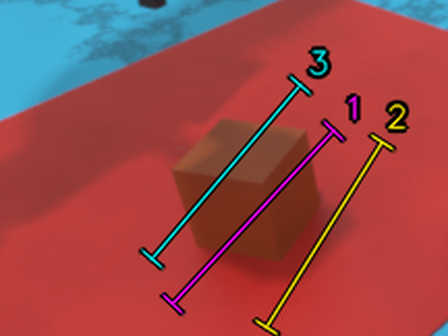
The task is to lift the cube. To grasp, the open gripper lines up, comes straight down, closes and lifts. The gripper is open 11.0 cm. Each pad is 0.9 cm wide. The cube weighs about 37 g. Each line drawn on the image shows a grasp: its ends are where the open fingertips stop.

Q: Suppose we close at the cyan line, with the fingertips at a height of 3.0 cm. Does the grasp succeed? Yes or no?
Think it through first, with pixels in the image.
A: Open fingertips: [152, 258] and [300, 85]
Way in: clear.
The fingers overlap it by 0.4 cm from their tips.
Width at the pads: 3.4 cm
Once gripped, the pads press on it head-on.
Weight: about 37 g
Center of mass: [251, 188], 0.2 cm horizontally from the middle of where it's gripped
The pads can hold that.
Answer: Yes
